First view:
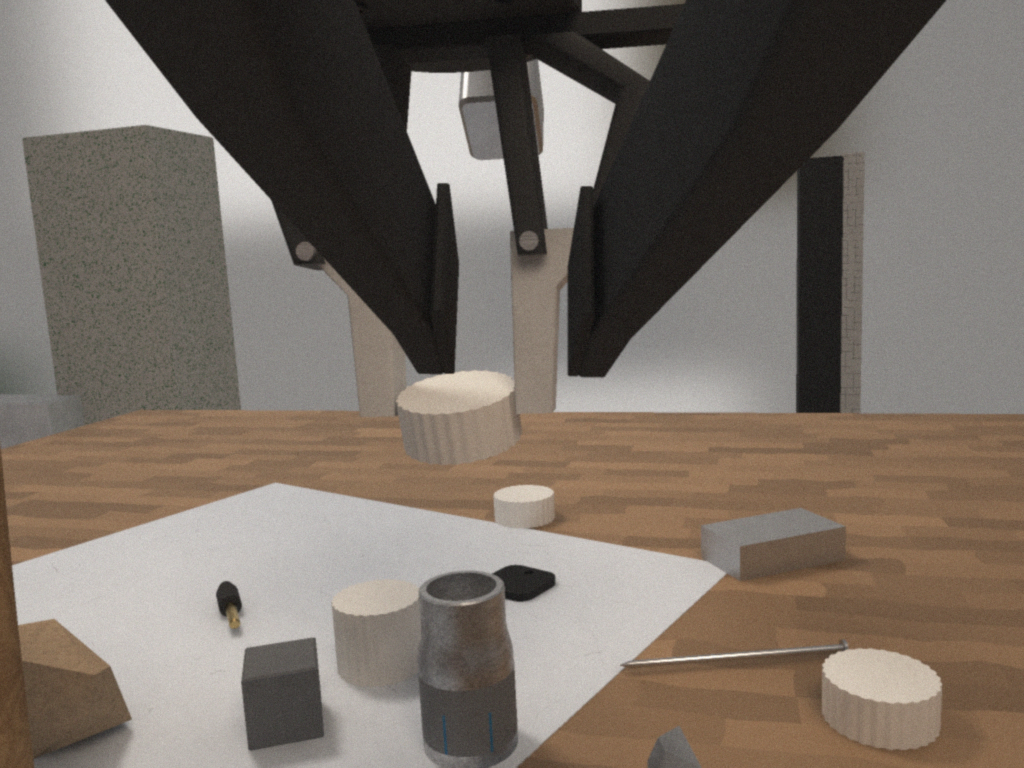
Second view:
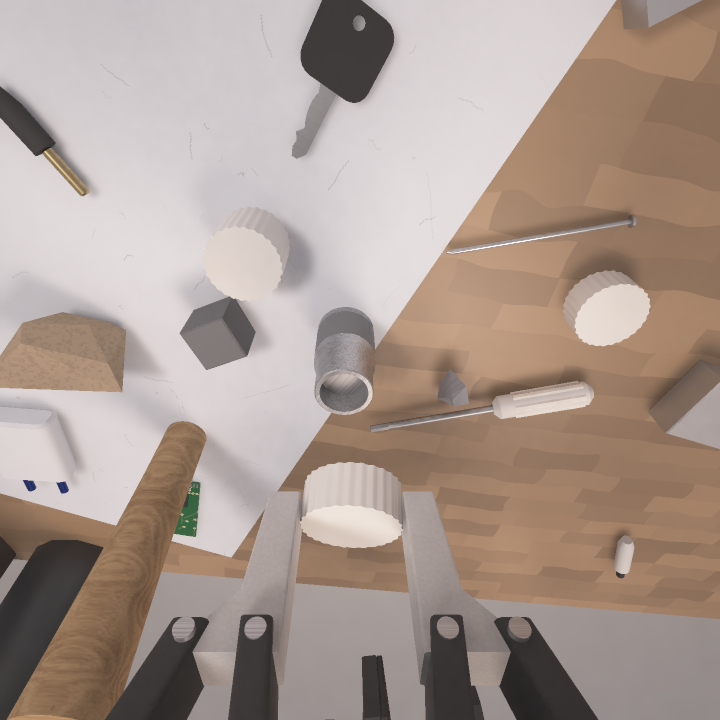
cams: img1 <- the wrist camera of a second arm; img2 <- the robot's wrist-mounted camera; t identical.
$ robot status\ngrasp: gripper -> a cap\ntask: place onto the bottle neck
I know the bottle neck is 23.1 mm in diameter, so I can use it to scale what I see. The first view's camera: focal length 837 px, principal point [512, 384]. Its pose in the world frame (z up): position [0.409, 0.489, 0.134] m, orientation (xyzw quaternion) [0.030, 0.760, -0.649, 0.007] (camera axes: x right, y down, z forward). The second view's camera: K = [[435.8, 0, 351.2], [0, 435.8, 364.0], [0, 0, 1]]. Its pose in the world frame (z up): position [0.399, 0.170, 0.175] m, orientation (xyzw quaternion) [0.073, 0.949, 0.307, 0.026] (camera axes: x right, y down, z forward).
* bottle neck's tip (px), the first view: [461, 586]
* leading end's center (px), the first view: [463, 438]
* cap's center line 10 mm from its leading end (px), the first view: [457, 402]
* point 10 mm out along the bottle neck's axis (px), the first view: [459, 550]
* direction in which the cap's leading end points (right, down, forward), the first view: [0.12, 0.93, 0.34]
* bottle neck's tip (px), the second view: [343, 393]
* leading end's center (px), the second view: [353, 487]
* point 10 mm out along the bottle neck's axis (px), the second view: [343, 411]
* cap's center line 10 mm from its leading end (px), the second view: [351, 518]
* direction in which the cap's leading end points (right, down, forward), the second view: [0.05, -0.73, 0.68]
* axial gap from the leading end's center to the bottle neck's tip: 41.3 mm
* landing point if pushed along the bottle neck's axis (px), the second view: [353, 401]
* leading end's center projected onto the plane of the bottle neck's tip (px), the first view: [472, 591]
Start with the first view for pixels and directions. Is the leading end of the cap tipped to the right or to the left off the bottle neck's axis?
right
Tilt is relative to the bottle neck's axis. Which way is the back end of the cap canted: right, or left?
It's canted left.
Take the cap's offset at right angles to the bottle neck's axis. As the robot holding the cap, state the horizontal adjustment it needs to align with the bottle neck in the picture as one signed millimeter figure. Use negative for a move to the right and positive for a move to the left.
+2.9 mm
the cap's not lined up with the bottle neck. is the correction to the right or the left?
to the left
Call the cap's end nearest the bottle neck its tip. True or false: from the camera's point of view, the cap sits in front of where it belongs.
True
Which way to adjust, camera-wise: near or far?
Far.
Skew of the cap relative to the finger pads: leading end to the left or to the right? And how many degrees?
right, 3 degrees
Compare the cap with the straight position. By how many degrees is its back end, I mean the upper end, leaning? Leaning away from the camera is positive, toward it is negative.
-10°
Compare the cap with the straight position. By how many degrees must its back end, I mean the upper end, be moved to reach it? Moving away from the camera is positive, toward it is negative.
+10°
